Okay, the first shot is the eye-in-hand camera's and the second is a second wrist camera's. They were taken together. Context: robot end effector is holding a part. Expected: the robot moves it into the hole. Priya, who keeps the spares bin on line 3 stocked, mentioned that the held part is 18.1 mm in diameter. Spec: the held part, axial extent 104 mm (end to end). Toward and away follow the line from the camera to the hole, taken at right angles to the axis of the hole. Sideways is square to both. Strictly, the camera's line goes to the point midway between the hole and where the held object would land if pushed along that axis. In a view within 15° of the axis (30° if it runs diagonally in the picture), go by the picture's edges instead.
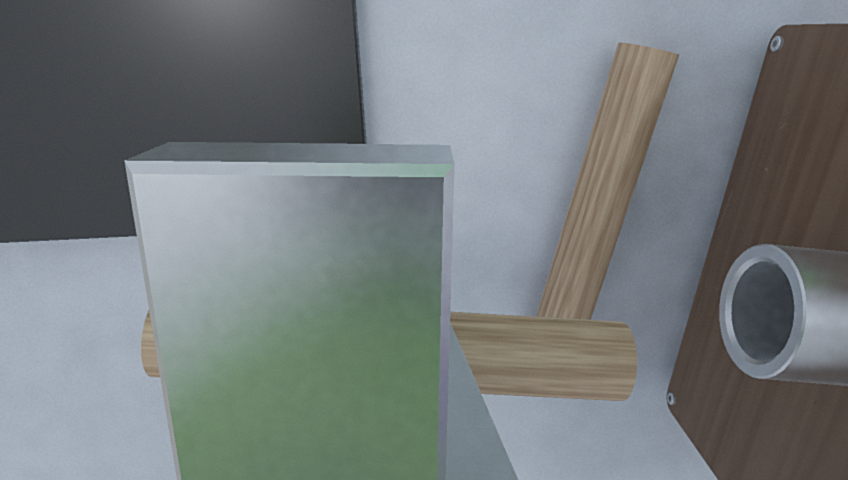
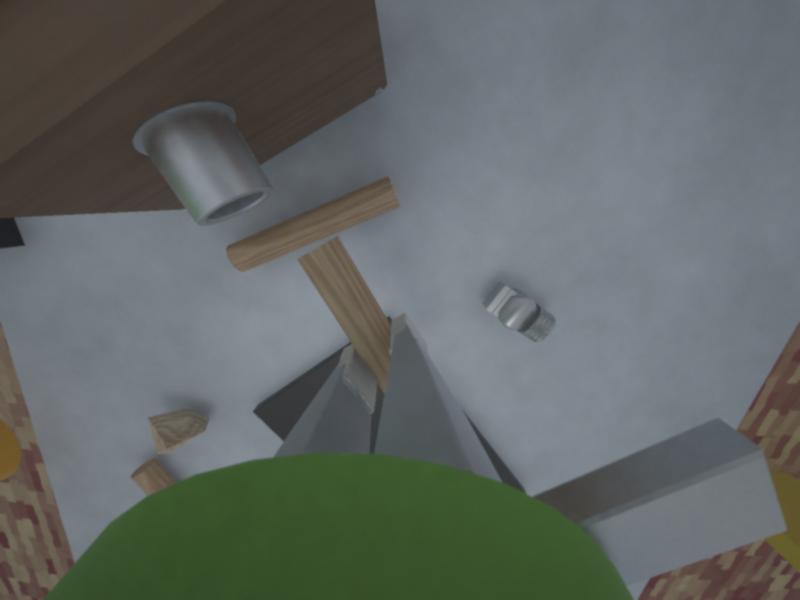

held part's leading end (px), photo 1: [620, 360]
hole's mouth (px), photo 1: [756, 310]
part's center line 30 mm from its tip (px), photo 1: [492, 353]
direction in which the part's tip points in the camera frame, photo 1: [1.00, 0.07, 0.06]
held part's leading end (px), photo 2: [317, 247]
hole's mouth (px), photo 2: [237, 207]
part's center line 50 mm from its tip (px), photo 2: [381, 349]
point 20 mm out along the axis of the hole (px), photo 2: [269, 256]
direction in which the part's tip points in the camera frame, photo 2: [-0.48, -0.84, -0.26]
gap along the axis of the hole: 25.6 mm
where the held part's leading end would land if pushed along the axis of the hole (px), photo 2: [280, 184]
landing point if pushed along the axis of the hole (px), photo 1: [726, 369]
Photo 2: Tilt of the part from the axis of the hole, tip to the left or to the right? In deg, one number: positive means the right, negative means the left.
-1
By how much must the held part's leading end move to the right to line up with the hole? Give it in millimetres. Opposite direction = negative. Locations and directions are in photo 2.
-17.2
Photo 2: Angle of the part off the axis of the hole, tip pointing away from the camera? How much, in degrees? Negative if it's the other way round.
1
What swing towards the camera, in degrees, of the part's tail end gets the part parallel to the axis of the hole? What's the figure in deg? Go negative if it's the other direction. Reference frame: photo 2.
-1
